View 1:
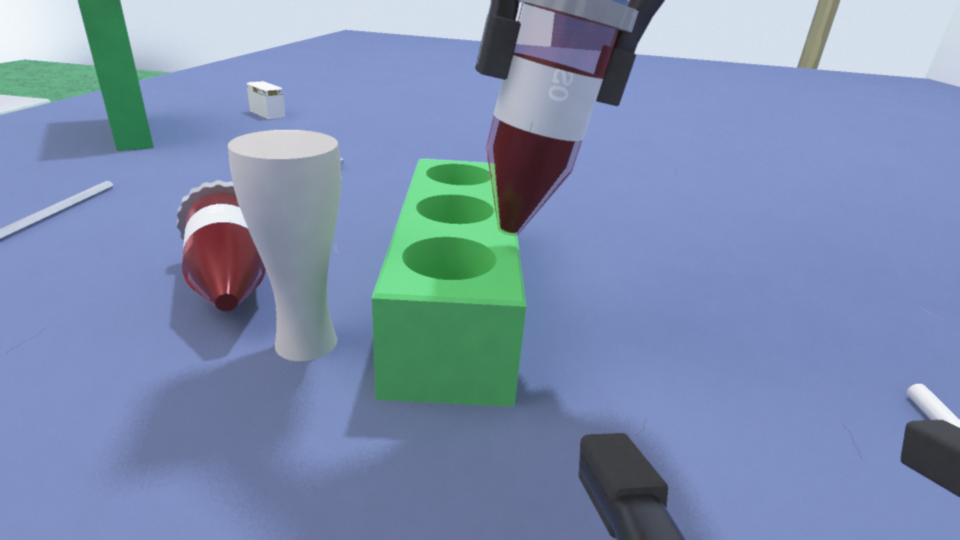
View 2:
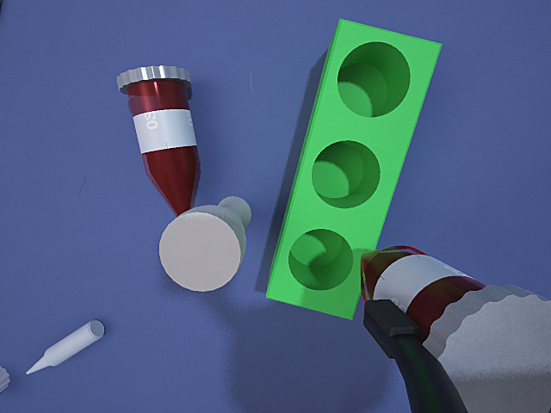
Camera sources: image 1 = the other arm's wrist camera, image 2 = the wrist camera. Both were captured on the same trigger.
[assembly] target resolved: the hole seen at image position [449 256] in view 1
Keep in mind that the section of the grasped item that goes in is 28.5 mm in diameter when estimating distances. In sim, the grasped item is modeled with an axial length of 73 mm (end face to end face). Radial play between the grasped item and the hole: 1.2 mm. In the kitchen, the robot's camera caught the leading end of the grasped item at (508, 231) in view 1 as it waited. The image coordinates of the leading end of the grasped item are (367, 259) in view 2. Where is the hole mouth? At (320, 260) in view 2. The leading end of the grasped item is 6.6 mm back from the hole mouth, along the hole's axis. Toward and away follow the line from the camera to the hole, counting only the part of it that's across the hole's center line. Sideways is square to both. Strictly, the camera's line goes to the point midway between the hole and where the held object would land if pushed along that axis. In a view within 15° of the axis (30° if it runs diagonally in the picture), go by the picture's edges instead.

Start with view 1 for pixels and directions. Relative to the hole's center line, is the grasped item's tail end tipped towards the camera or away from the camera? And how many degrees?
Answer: 3° away

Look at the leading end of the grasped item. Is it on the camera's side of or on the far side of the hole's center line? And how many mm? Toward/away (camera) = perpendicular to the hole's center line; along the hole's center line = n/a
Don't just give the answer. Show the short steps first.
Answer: View 1: tip at (508, 231), hole at (449, 256)
View 2: tip at (367, 259), hole at (320, 260)
Let g be the gap along the axis, d the offset away from view 1's camera, and s the offset to the right in view 1
s ≈ 18.8 mm
In view 1 it looks 9.2 mm out along the axis: 0.89 g + 0.46 d - 0.03 s = 9.2
In view 2 it looks 4.9 mm out along the axis: 0.35 g - 0.79 d + 0.5 s = 4.9
Solving: g = 6.5 mm, d = 8.6 mm
=> 8.6 mm to the far side

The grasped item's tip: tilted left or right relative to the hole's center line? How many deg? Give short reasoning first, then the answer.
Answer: Tip at (508, 231)
50 mm back along its center line: (551, 79)
If it were straight, that would be at (522, 75)
The difference has a component of 29.9 px right
At about 3.4 px/mm, that's 29.9 / 3.4 = 8.8 mm
Its tail end leans asin(8.8 / 50) = 10° that way, so its tip points left
=> 10° left

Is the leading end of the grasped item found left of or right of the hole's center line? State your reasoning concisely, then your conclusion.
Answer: Tip at (508, 231), hole at (449, 256)
Gap along the axis ≈ 6.6 mm
Pushed straight in, it lands at (506, 249)
Its miss has a component of 56.2 px right
Scale that way ≈ 2.99 px/mm
Offset = 56.2 / 2.99 = 18.8 mm
=> Right
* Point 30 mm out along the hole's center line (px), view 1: (453, 168)
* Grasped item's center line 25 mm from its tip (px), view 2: (396, 281)
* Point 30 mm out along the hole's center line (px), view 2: (328, 287)
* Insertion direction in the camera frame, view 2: [0.06, -0.17, 0.98]
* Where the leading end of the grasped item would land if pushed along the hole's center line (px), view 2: (364, 254)
